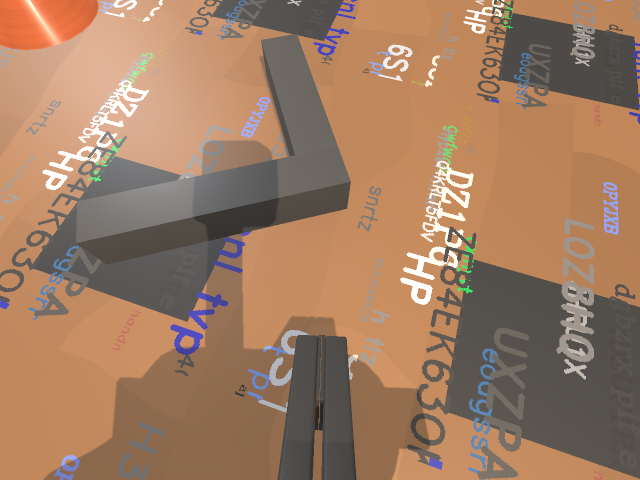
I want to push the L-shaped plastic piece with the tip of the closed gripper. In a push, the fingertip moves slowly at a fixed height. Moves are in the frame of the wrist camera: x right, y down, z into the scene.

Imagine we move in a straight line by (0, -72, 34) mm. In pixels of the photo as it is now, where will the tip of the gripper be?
(320, 171)

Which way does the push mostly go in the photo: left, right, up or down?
up

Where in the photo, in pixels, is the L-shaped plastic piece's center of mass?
(256, 160)

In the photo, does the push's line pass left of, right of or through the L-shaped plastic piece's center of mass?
Right of it

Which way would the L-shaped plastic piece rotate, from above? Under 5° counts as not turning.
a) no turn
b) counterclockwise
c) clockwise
b

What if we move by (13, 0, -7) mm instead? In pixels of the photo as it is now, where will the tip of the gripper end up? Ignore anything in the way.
(357, 354)
